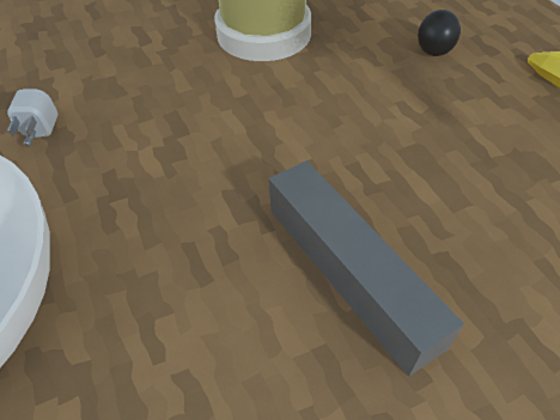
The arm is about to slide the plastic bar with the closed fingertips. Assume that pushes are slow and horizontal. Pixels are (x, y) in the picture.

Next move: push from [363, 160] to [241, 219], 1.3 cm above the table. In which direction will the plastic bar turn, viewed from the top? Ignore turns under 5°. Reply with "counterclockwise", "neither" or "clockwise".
counterclockwise
